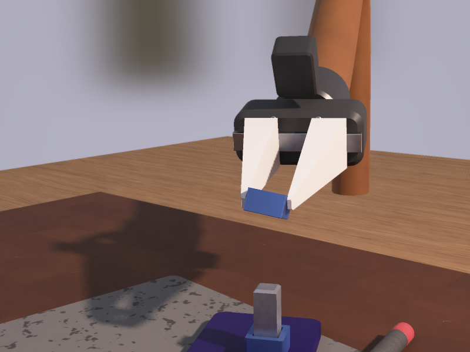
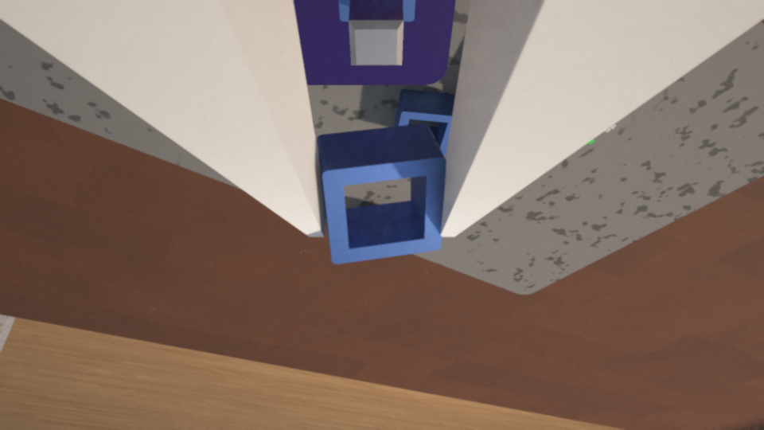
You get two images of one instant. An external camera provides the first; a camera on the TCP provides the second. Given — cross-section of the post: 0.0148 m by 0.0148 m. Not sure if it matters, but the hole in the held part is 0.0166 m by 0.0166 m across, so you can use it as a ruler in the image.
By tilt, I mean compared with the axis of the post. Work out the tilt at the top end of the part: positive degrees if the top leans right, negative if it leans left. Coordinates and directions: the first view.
+13°
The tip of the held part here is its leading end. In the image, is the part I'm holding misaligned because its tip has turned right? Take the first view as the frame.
No
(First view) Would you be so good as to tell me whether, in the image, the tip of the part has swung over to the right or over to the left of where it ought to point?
It has swung 13° over to the left.
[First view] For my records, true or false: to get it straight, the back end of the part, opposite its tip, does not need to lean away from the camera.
True
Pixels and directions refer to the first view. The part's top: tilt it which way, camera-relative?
Toward the camera.
